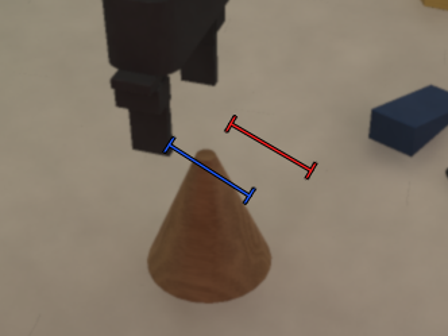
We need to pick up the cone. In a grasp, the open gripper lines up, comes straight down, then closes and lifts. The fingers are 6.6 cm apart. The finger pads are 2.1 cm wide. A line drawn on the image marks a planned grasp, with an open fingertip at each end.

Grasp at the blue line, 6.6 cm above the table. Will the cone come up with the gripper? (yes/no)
yes
